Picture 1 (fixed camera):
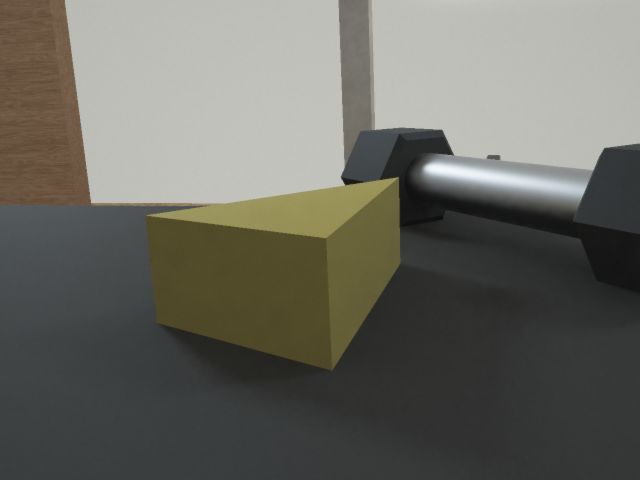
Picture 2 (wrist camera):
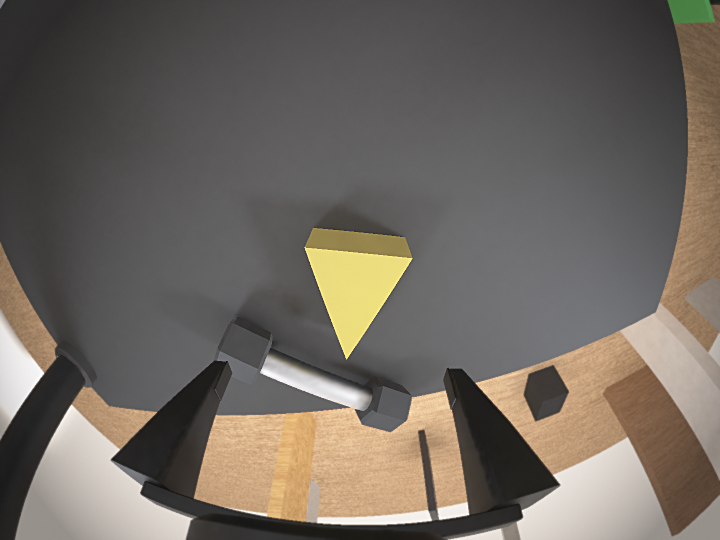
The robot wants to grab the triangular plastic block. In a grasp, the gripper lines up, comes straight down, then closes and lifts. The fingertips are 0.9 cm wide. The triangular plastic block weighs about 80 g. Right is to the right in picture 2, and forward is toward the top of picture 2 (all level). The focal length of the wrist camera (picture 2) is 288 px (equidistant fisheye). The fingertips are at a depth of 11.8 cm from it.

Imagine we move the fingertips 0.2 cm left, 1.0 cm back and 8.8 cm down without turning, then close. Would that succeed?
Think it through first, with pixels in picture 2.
Open fingertips: (274, 285) and (411, 287)
Their height above the table: 1.2 cm
Way in: clear.
The fingers overlap it by 2.0 cm from their tips.
Width at the pads: 3.9 cm
Once gripped, the pads press on it about 20° from head-on.
Weight: about 80 g
Center of mass: (354, 281), 0.7 cm horizontally from the middle of where it's gripped
The pads can hold that.
Answer: Yes
